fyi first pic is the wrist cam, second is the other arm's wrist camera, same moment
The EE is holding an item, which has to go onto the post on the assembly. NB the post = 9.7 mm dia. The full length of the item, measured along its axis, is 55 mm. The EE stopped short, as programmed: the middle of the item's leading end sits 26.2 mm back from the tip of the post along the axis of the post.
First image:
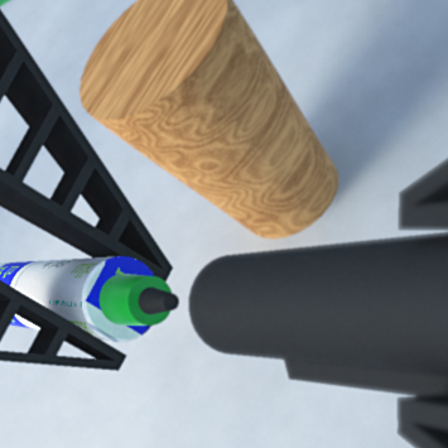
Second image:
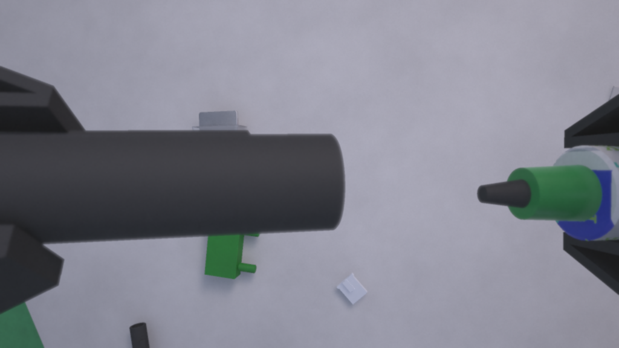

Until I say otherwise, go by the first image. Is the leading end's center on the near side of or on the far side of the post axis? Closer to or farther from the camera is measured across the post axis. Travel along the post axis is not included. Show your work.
The first image: leading end at (232, 304), post at (171, 301)
The second image: leading end at (332, 181), post at (482, 194)
Let g be the gap along the axis, d the offset away from the first image's camera, and s the offset downward in the first image
s ≈ -0.1 mm
In the first image it looks 8.1 mm out along the axis: 0.49 g + 0.87 d = 8.1
In the second image it looks 19.6 mm out along the axis: 0.85 g + 0.49 d + 0.2 s = 19.6
Solving: g = 26.2 mm, d = -5.5 mm
Answer: near side

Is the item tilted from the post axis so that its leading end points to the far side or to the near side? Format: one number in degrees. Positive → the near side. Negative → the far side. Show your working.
If it were straight, the item would be seen about 33° from end-on
It's seen about 32° from end-on
Its rear end leans 33 - 32 = 1° to the near side, so its leading end points to the far side
Answer: -1

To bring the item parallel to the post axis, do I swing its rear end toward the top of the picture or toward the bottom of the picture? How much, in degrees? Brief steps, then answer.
Leading end at (232, 304)
30 mm back along its center line: (395, 304)
If it were straight, that would be at (399, 312)
The difference has a component of 8.6 px toward the top of the picture
At about 9.71 px/mm, that's 8.6 / 9.71 = 0.9 mm
Its rear end leans asin(0.9 / 30) = 2° that way, so its leading end points toward the bottom of the picture
Answer: down, 2 degrees
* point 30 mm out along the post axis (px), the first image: (284, 307)
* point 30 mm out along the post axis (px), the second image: (300, 196)
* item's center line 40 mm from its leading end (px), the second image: (18, 189)
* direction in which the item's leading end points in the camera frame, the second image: [0.98, -0.02, 0.19]
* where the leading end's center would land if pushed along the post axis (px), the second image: (500, 180)
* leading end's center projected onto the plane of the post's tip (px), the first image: (142, 300)

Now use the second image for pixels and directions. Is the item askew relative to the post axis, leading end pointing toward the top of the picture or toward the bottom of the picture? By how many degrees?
up, 1 degree
